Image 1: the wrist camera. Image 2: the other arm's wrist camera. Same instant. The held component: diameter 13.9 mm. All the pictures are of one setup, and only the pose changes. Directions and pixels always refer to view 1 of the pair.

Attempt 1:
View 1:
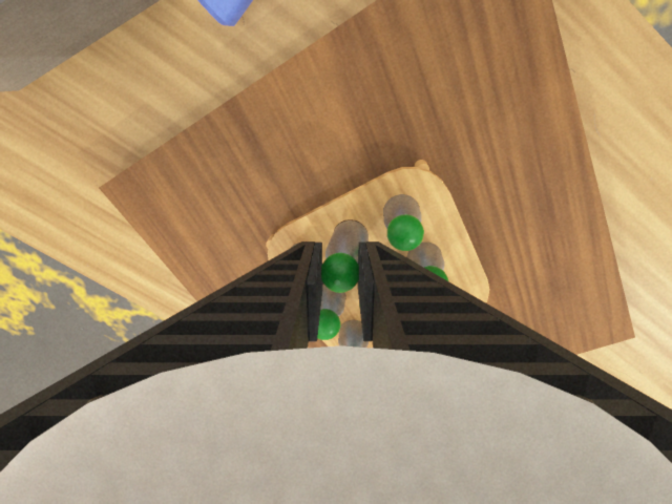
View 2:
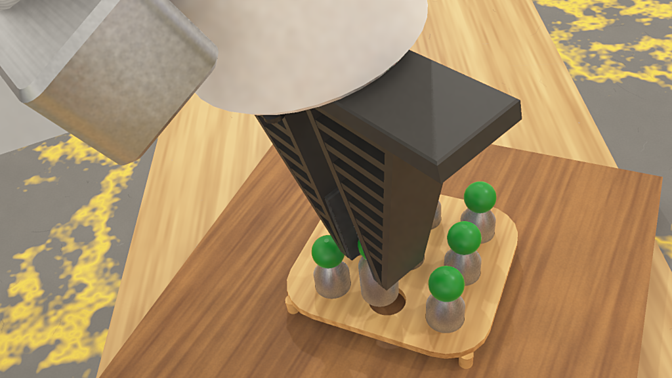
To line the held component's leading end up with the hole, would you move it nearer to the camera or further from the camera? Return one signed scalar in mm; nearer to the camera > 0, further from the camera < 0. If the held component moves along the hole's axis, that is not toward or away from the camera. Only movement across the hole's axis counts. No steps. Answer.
-2.8
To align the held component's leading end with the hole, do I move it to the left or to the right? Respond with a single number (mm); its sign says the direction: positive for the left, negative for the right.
0.2
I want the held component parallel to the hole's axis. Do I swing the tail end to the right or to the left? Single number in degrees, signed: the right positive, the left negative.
4

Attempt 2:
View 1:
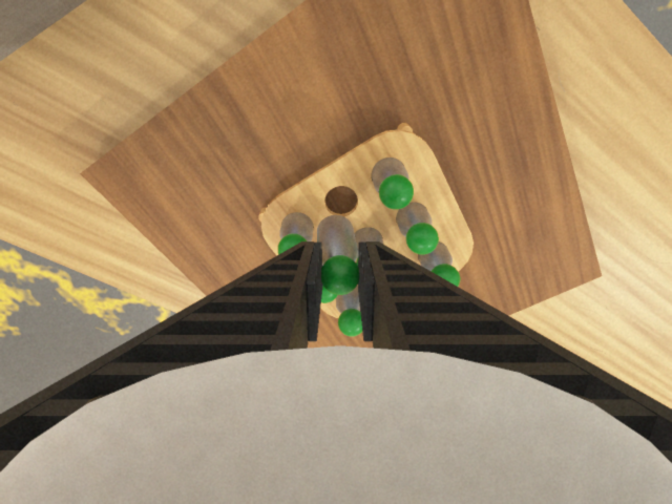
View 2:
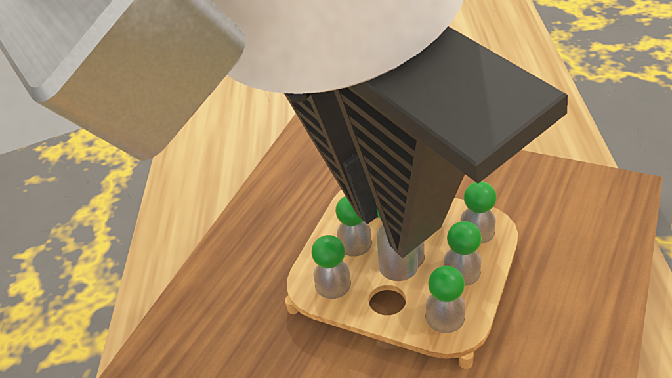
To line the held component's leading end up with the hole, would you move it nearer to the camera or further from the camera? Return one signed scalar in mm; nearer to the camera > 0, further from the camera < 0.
3.6
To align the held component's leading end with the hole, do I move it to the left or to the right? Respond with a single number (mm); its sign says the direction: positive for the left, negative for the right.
-3.0
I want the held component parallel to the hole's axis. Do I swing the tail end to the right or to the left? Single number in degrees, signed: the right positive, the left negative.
-2

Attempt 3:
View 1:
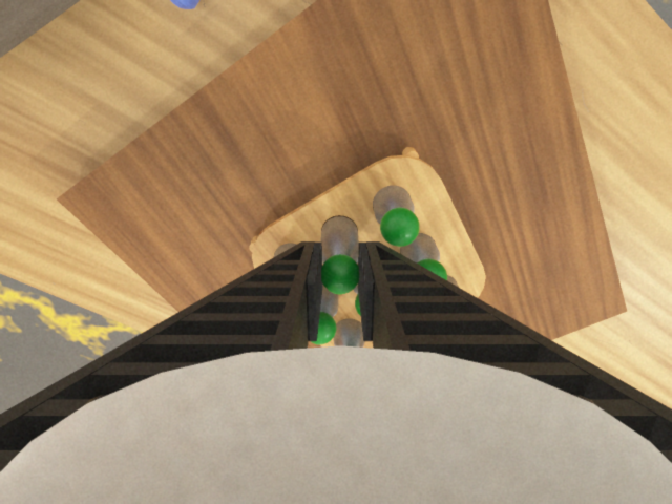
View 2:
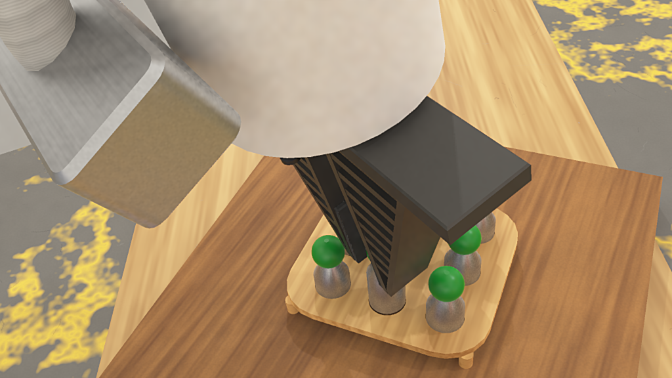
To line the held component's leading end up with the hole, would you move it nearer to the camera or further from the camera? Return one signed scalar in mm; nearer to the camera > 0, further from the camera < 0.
0.1
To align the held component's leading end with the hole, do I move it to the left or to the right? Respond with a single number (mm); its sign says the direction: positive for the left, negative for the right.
0.0
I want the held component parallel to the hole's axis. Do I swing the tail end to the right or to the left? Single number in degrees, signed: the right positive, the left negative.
0

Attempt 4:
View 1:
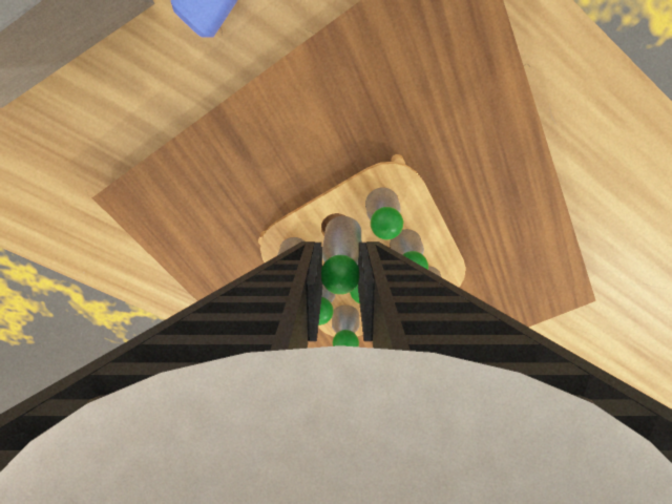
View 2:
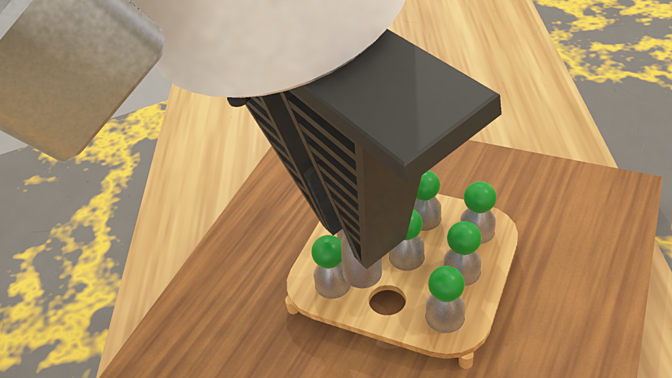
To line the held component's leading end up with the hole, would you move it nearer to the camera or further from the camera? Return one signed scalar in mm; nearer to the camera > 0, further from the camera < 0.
-8.0
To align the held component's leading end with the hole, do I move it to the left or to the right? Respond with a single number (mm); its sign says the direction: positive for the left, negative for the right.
2.8
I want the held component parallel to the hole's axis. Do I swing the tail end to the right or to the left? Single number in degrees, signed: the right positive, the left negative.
2

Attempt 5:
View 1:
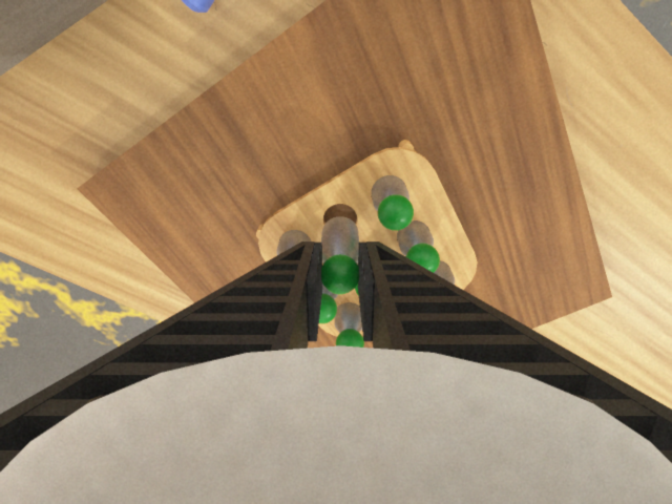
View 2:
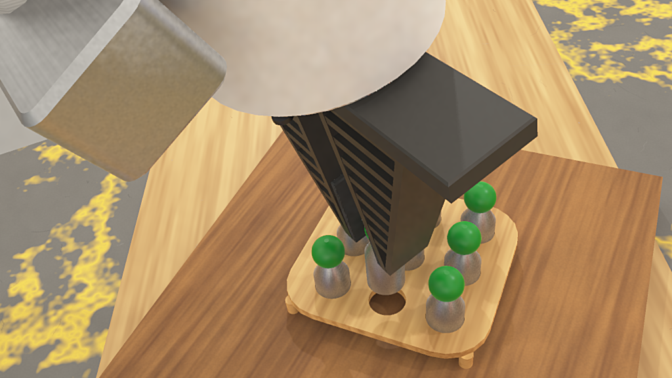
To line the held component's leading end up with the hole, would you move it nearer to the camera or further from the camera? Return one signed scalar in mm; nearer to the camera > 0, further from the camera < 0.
0.0
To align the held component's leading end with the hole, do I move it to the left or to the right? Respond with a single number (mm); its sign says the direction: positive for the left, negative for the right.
0.0
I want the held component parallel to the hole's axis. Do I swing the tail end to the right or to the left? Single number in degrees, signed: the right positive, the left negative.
0
